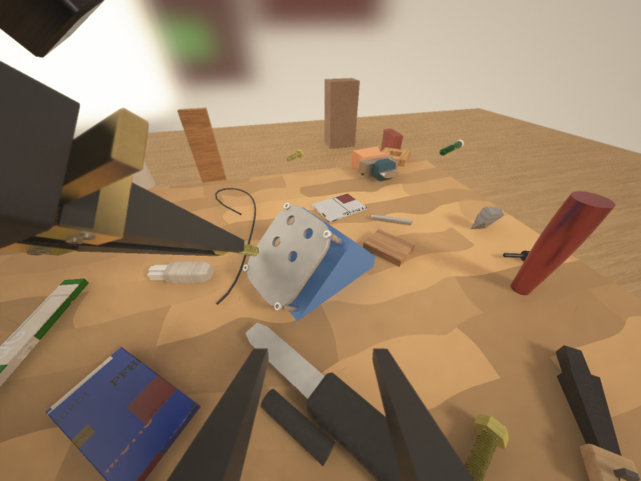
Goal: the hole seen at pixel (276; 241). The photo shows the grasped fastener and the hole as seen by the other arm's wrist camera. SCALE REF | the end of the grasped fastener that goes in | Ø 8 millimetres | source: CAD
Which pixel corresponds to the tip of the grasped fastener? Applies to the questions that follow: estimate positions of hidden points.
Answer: (255, 251)
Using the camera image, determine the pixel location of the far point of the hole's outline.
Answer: (272, 240)
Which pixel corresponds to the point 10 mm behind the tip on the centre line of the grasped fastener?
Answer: (246, 249)
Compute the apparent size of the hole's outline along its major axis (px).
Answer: 11 px
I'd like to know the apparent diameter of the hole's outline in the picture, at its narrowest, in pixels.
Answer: 8 px
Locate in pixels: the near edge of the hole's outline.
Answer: (280, 242)
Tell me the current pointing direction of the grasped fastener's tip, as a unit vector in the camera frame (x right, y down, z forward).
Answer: [0.43, 0.19, 0.88]
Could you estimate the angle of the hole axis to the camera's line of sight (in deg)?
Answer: 46 deg
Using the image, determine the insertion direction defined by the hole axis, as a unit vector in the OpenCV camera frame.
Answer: [0.52, 0.30, 0.80]
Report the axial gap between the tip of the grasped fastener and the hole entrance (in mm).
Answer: 7 mm
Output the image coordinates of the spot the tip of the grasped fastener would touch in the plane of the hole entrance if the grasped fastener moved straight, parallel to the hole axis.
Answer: (261, 253)
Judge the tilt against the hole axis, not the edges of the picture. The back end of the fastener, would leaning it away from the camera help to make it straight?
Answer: Yes
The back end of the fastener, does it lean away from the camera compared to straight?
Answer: No
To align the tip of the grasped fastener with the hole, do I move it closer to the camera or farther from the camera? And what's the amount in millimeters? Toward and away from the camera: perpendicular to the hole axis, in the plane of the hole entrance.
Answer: closer, 10 mm
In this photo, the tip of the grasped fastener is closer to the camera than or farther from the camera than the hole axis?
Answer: farther
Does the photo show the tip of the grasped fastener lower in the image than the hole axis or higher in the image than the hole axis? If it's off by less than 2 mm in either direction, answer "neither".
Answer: lower
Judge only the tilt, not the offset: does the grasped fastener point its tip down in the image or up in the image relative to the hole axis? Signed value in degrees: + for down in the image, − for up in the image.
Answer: -4
